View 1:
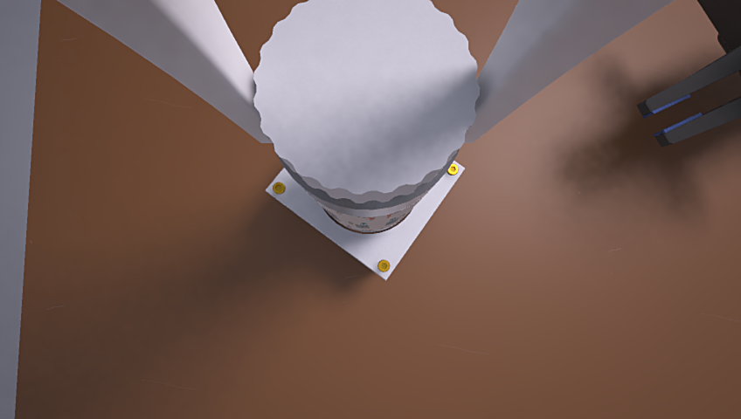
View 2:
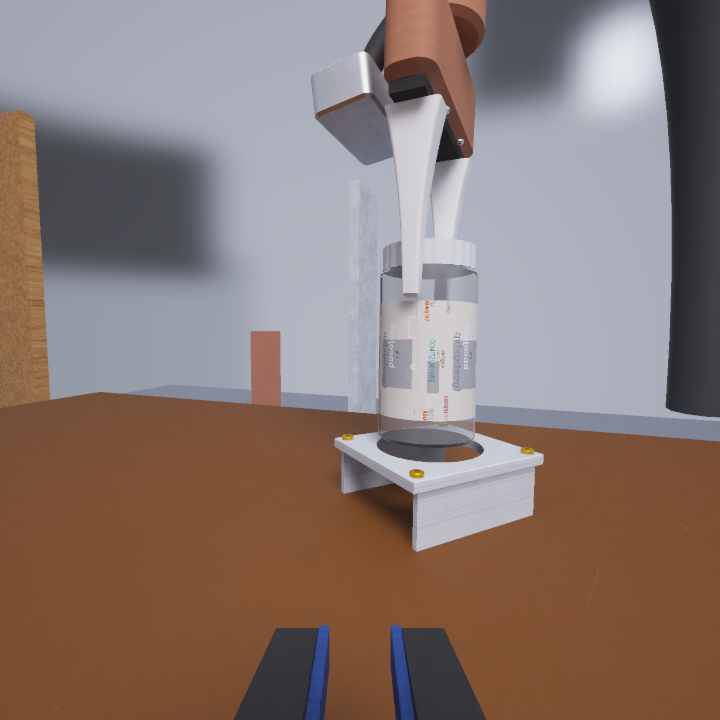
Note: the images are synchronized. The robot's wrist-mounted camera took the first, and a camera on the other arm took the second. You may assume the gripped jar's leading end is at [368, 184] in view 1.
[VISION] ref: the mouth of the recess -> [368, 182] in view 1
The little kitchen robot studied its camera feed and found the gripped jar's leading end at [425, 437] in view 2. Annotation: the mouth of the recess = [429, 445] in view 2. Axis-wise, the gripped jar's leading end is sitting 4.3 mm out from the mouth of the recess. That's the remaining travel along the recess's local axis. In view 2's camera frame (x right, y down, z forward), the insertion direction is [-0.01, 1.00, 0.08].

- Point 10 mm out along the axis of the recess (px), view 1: [369, 177]
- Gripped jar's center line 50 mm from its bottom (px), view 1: [367, 155]
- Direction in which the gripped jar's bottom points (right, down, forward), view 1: [0.00, 0.14, 0.99]
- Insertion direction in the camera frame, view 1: [-0.05, 0.15, 0.99]
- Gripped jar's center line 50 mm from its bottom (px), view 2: [427, 344]
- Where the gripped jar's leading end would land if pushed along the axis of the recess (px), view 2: [425, 444]
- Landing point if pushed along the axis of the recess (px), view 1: [368, 186]
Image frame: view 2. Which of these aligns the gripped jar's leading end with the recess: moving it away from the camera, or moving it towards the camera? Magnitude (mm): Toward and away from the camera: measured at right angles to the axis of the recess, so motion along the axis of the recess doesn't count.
Towards, 0.6 mm
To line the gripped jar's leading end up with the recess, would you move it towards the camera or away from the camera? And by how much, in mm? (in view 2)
Towards, 0.6 mm
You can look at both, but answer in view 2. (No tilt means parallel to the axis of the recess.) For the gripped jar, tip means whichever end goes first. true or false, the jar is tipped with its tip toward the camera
true
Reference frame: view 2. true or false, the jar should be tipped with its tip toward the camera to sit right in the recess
false
